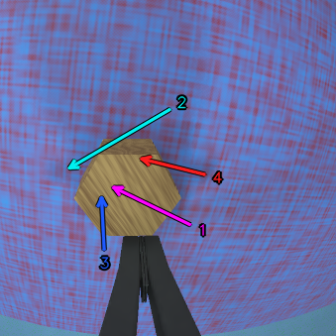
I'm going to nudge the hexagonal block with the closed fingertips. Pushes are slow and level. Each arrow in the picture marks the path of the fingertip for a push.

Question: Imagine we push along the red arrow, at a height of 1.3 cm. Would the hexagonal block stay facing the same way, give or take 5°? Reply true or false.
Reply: false
